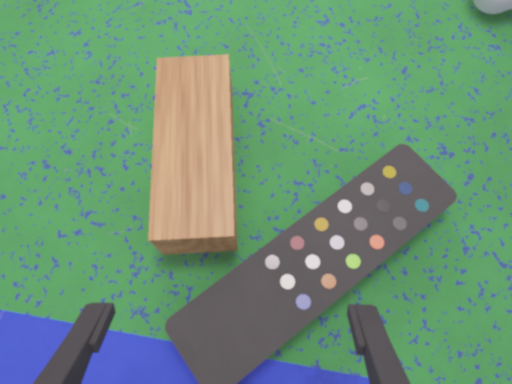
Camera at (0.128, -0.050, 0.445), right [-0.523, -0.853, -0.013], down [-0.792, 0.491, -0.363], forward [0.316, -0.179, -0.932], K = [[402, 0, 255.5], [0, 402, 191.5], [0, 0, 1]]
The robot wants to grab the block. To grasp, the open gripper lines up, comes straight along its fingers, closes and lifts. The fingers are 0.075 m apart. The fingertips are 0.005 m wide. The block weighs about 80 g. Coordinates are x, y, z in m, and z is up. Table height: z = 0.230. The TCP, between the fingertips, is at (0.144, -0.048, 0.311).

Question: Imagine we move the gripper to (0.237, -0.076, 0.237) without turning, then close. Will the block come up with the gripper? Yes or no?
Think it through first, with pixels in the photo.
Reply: Open fingertips: (136, 151) and (265, 151)
Their height above the table: 0.007 m
Way in: clear.
The fingers overlap it by 0.039 m from their tips.
Width at the pads: 0.040 m
Once gripped, the pads press on it head-on.
Weight: about 80 g
Center of mass: (196, 152)
The pads can hold that.
Answer: Yes
